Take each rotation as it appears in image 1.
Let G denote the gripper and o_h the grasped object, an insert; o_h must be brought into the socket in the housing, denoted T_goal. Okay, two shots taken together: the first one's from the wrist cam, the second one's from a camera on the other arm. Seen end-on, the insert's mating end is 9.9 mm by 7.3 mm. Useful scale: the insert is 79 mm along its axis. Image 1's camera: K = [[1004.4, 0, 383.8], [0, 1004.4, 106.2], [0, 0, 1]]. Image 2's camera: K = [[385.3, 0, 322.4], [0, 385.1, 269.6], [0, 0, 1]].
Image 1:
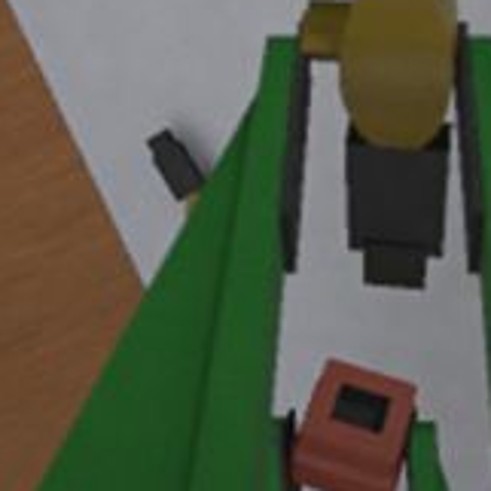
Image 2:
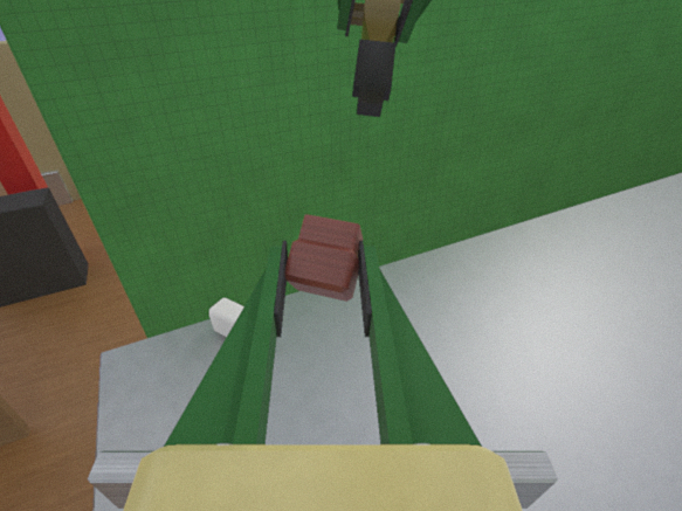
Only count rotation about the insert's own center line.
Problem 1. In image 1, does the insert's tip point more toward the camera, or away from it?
Away
